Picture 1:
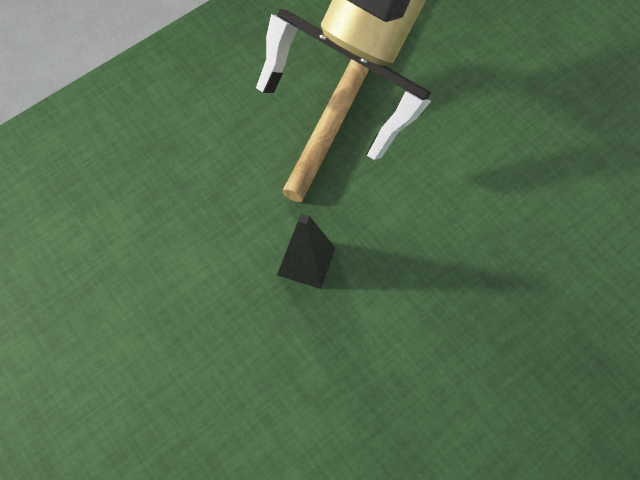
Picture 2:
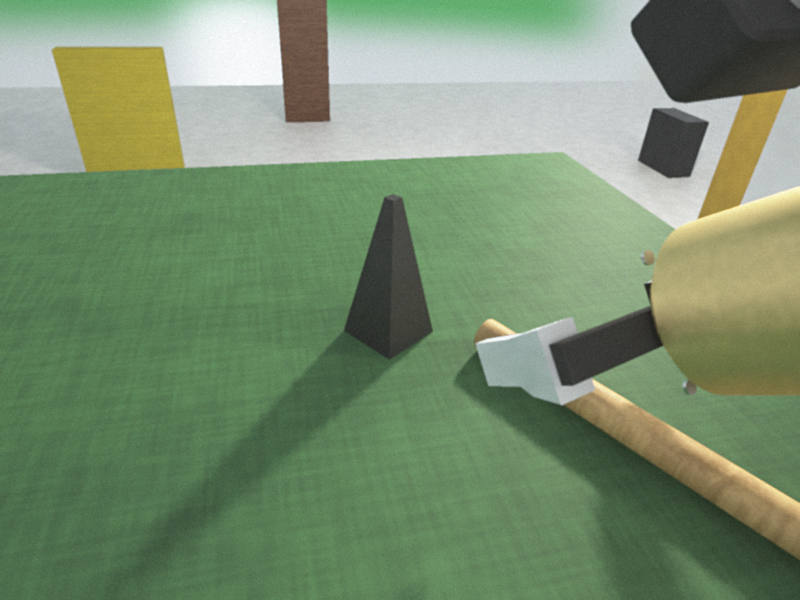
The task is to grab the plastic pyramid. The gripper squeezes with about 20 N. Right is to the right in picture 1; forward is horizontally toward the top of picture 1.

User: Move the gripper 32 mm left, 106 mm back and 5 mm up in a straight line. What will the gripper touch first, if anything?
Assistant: Nothing
